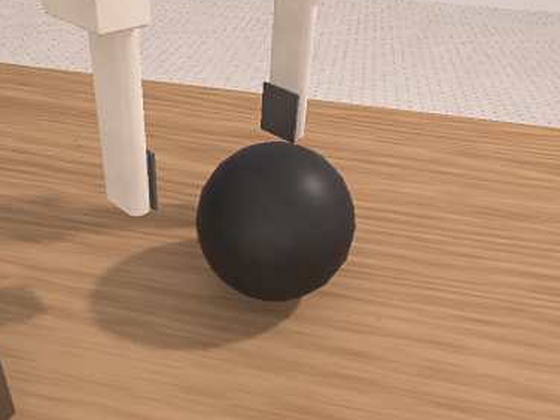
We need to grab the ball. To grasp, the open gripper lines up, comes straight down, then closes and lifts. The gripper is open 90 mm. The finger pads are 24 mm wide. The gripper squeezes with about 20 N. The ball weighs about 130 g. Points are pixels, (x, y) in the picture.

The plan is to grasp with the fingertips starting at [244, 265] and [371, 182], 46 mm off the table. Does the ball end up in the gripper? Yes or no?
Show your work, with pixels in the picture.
Way in: clear.
The fingers overlap it by 27 mm from their tips.
Width at the pads: 68 mm
Once gripped, the pads press on it about 15° from head-on.
Weight: about 130 g
Center of mass: [275, 220], 20 mm horizontally from the middle of where it's gripped
The pads can hold that.
Answer: Yes
